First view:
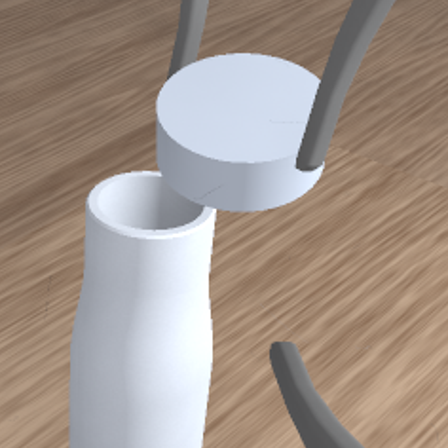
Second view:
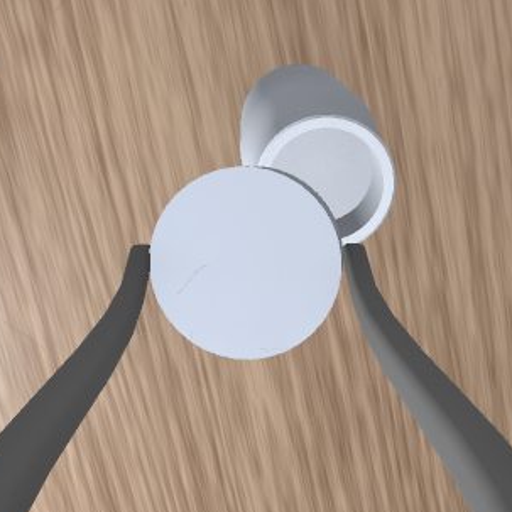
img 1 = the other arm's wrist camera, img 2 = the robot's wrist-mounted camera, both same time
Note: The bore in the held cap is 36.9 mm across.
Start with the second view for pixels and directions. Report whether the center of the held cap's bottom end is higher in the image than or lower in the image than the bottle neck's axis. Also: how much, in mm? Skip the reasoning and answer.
Lower, 12.7 mm
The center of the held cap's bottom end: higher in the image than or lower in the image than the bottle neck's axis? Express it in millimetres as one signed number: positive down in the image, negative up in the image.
12.7
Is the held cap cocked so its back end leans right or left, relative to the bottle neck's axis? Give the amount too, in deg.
Left, 8 deg
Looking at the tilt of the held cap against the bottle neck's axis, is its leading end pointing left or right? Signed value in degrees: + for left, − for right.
-8
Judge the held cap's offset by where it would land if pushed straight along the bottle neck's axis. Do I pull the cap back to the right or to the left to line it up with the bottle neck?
right
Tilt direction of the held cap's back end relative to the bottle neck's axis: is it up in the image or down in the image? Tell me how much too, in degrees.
Up, 10 deg
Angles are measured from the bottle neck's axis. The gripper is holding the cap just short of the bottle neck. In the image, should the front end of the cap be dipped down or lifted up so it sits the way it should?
up
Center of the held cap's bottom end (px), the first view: (239, 155)
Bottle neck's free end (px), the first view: (150, 201)
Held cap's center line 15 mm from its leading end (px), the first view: (243, 106)
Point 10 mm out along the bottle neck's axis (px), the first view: (152, 168)
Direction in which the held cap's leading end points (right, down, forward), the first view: [0.08, 0.63, 0.77]
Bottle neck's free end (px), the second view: (325, 185)
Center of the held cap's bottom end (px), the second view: (252, 255)
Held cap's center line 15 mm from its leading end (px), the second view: (243, 263)
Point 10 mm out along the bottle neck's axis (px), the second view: (329, 194)
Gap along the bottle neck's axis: 18.0 mm
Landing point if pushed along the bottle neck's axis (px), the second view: (252, 234)
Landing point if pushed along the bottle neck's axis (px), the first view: (231, 216)
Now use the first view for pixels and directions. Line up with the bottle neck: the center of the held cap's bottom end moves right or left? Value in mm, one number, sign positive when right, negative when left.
-21.5
